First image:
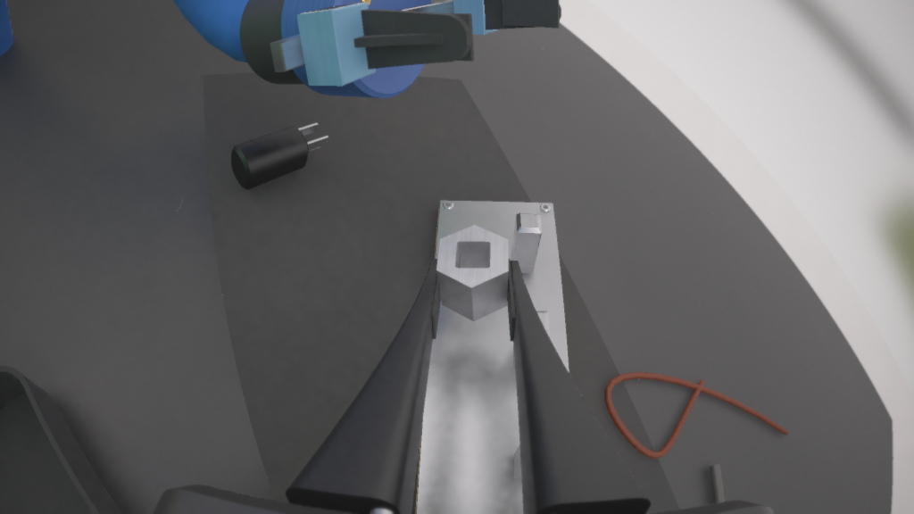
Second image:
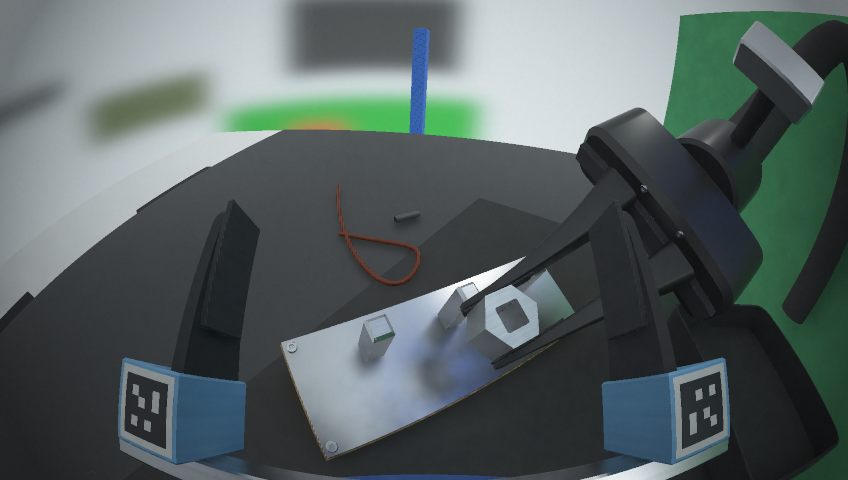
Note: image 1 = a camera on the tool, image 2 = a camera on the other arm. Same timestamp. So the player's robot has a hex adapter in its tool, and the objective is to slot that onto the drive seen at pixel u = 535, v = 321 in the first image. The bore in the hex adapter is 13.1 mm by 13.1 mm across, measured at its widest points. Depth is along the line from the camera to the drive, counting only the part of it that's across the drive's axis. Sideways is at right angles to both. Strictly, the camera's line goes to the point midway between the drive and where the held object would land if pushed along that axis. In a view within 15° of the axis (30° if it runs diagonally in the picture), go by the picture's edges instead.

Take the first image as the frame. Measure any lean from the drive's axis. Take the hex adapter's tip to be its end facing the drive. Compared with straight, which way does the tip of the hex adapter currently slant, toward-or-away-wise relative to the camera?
Toward the camera
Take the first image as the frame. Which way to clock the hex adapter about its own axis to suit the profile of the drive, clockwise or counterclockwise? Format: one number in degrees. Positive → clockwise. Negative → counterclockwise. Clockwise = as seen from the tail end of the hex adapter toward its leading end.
-1
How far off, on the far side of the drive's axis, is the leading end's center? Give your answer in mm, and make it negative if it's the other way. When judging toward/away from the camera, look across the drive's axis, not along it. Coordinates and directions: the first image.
4.7
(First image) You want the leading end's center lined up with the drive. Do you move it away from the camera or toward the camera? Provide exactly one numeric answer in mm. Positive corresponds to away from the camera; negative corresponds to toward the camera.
-4.7
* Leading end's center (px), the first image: (475, 290)
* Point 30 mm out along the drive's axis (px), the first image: (545, 285)
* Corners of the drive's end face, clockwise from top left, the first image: (523, 310), (546, 311), (548, 332), (524, 332)
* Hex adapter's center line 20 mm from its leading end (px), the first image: (473, 261)
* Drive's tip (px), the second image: (471, 292)
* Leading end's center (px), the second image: (491, 331)
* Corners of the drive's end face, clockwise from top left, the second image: (459, 287), (473, 281), (482, 296), (468, 302)
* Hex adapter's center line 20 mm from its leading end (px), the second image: (508, 318)
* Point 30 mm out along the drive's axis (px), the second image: (493, 264)
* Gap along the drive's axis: 10.7 mm
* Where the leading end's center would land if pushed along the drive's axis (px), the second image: (482, 338)
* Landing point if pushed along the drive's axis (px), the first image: (474, 302)
